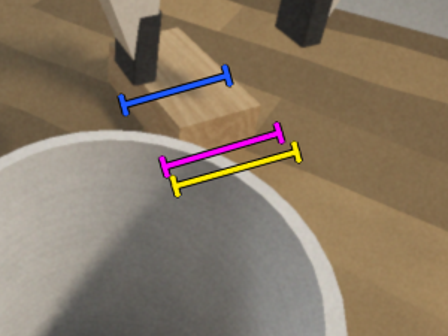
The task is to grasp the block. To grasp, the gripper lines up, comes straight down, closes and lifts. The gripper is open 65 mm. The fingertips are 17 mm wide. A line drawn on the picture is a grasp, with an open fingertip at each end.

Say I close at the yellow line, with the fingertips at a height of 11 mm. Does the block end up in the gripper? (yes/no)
no
